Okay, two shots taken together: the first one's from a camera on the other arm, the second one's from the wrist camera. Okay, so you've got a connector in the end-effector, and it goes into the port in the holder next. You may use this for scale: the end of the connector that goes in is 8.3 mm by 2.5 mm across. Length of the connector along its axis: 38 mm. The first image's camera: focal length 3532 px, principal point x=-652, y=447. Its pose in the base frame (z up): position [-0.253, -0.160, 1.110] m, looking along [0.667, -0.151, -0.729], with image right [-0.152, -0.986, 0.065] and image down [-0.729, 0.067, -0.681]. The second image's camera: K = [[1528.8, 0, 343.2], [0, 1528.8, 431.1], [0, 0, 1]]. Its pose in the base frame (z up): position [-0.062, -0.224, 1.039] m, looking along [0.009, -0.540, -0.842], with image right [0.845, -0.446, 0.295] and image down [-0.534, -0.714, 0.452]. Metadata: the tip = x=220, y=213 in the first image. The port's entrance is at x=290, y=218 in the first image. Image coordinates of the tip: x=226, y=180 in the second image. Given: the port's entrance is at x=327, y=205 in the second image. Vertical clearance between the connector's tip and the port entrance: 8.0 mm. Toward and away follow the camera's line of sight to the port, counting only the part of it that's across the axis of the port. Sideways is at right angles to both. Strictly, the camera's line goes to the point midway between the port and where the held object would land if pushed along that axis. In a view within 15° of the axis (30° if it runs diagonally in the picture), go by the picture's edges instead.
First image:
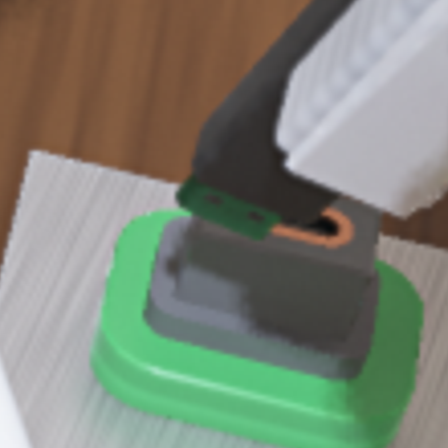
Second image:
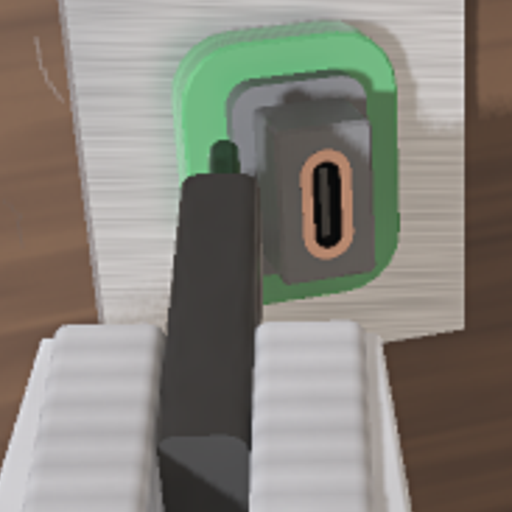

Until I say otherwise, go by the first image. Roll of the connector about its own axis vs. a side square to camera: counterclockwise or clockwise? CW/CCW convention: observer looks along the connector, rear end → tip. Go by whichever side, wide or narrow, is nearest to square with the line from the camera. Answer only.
counterclockwise
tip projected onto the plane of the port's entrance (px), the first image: x=196, y=284
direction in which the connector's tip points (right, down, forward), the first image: [-0.20, 0.39, 0.90]

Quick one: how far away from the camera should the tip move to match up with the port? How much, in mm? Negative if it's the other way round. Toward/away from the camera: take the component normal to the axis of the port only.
+11.6

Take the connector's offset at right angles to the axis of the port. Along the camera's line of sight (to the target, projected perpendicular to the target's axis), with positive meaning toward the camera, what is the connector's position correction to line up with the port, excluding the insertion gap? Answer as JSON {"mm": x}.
{"mm": -11.6}

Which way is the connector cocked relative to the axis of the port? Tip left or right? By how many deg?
left, 15°

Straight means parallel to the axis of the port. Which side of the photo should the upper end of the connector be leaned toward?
The left.

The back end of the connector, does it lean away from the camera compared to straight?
No

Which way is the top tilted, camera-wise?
Toward the camera.
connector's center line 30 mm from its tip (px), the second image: x=211, y=415

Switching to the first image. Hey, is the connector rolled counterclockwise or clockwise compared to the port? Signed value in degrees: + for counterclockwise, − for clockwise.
0
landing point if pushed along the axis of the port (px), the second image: x=205, y=152

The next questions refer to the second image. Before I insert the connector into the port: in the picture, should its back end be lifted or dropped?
Lifted

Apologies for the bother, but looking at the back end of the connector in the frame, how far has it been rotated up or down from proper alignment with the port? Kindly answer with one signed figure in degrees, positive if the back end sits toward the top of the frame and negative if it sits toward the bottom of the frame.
-14°
